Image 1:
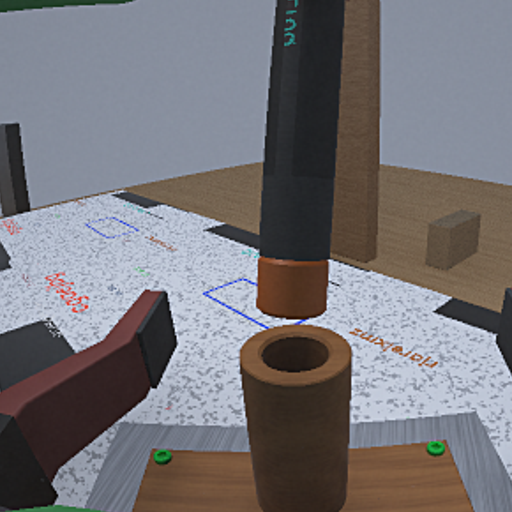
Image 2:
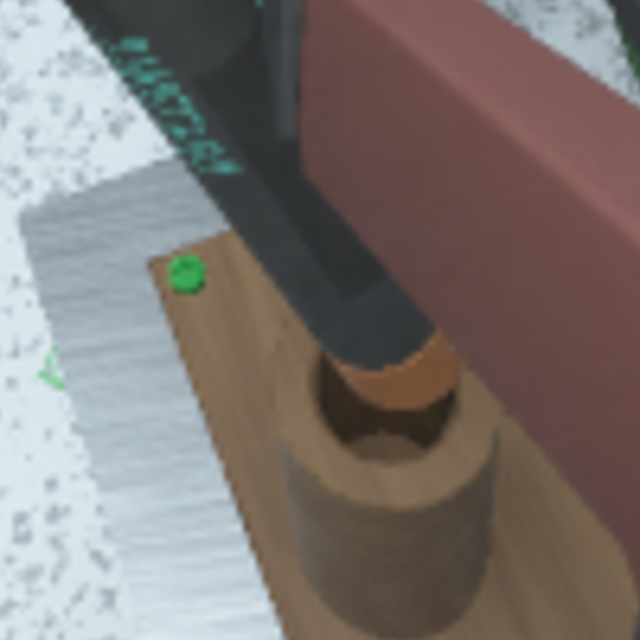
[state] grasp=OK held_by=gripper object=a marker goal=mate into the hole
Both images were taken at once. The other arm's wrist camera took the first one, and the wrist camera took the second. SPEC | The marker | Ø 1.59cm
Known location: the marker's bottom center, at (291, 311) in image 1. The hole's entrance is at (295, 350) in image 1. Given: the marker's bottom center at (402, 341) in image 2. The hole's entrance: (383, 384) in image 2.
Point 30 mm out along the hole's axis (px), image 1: (291, 232)
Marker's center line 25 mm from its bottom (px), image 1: (297, 200)
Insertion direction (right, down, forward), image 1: [0.01, 0.94, 0.34]
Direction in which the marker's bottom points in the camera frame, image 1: [-0.06, 0.99, 0.10]
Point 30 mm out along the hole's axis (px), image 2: (378, 274)
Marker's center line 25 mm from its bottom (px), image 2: (340, 247)
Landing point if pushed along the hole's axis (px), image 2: (403, 382)
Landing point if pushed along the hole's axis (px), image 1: (292, 356)
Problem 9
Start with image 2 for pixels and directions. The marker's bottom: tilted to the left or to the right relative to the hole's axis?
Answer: Right
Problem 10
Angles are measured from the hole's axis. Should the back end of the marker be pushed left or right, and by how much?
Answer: Right, 14.4°
